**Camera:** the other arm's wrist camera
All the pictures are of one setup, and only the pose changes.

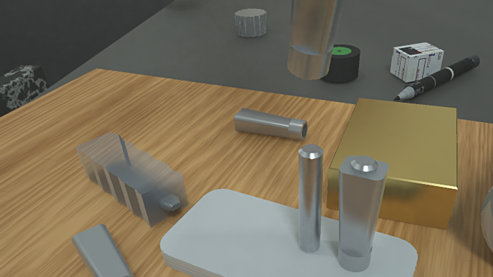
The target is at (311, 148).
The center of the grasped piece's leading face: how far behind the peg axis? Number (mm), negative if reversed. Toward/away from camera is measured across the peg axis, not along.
0.4
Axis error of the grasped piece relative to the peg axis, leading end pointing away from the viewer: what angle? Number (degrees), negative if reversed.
12
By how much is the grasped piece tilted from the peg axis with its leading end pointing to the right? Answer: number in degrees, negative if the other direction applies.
-7
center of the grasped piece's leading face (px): (307, 67)
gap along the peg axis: 28.8 mm

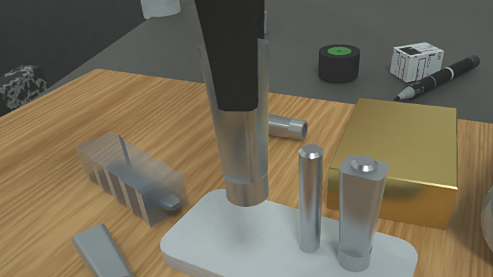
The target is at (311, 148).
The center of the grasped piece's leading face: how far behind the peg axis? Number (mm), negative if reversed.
-25.0
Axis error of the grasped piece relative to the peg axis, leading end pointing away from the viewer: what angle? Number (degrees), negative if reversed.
0
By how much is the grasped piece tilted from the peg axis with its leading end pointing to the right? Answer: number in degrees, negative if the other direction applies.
0
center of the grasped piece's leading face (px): (247, 194)
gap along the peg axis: 0.2 mm

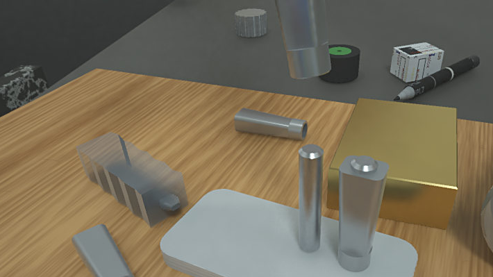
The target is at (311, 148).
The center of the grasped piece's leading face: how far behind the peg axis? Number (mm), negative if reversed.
1.3
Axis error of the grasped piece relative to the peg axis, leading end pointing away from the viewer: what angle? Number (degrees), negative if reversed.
-9
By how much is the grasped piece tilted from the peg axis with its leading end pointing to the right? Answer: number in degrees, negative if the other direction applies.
9
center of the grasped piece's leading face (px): (310, 73)
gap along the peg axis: 26.9 mm
